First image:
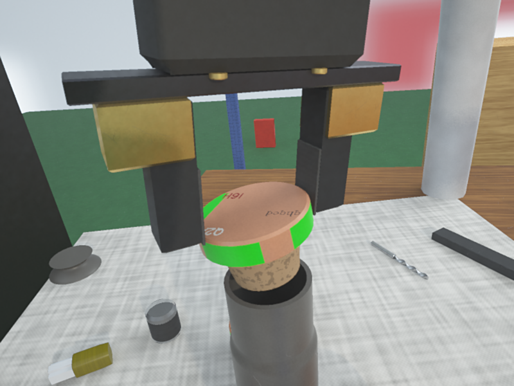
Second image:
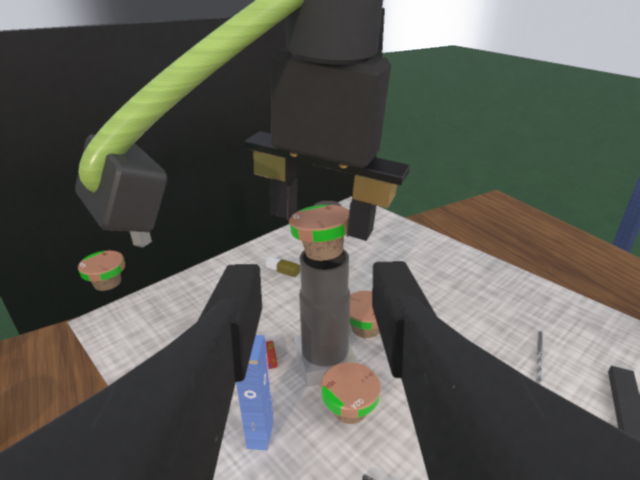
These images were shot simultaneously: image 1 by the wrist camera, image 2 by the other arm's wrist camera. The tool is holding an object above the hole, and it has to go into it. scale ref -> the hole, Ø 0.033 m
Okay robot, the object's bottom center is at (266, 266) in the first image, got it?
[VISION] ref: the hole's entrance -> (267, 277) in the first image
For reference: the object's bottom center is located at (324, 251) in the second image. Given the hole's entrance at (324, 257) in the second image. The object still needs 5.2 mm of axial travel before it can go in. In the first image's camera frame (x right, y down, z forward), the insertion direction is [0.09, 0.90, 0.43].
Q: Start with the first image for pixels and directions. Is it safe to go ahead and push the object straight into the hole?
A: No. Swing the object's rear end 8.3° to the right, pivoting on its bottom. Then push it straight in.
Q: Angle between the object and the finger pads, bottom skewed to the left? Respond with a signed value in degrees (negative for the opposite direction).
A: -12.5
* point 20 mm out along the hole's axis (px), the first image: (263, 236)
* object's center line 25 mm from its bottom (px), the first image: (252, 216)
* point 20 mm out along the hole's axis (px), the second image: (324, 234)
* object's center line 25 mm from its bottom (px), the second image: (320, 220)
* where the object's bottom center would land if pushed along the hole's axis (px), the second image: (324, 257)
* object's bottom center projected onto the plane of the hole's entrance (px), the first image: (267, 276)
